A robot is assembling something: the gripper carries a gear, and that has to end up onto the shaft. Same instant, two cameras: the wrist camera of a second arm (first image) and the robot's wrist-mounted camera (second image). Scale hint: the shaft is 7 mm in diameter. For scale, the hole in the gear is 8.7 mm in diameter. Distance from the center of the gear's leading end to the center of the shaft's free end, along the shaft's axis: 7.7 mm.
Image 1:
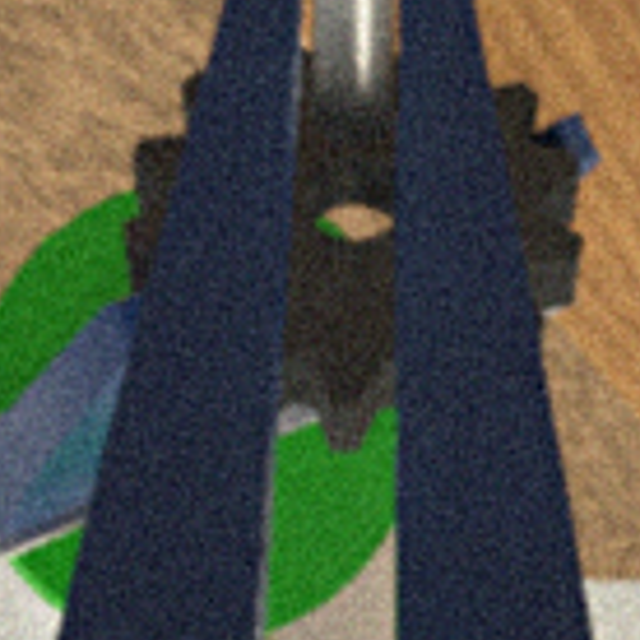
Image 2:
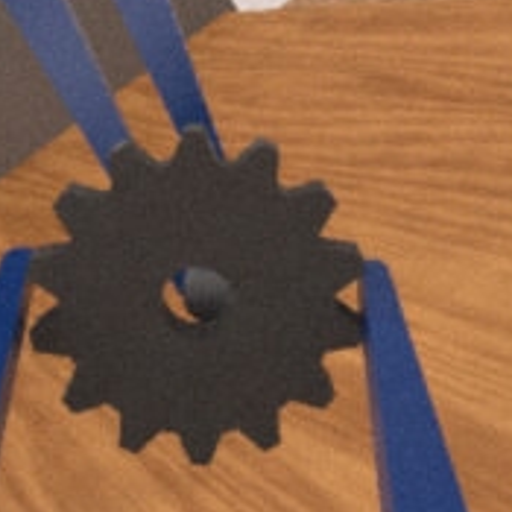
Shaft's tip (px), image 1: (353, 114)
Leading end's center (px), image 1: (354, 196)
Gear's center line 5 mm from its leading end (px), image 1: (354, 228)
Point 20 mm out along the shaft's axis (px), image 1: (352, 246)
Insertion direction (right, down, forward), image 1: [0.02, -0.70, -0.71]
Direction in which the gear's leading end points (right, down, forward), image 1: [0.02, -0.69, -0.72]
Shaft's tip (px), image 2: (208, 297)
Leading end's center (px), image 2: (198, 288)
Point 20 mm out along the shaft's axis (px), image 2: (205, 336)
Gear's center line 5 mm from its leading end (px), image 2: (197, 298)
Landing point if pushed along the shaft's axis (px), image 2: (199, 275)
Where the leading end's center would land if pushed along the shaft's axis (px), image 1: (354, 143)
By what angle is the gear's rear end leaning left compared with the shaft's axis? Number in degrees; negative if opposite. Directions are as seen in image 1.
0
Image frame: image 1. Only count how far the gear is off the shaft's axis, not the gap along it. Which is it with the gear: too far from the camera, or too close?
Too close to the camera, 3 mm.
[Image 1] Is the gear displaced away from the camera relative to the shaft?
No
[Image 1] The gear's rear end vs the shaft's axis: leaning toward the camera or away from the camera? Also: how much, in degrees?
Away, 1°
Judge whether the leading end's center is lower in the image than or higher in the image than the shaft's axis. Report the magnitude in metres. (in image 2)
Higher, 0.003 m
